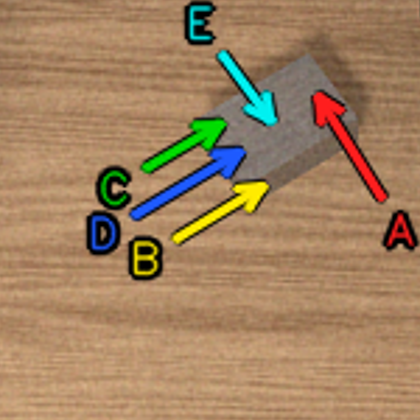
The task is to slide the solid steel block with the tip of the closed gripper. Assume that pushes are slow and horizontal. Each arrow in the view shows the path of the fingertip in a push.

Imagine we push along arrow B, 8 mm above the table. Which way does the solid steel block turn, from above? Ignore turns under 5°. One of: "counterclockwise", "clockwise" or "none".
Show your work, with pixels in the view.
The push goes from (176, 238) to (262, 186).
In the view, it goes mostly right.
The center of mass is at (278, 129).
The push's line passes below the center of mass.
Pushing right, below the center of mass, turns it counterclockwise.
Answer: counterclockwise
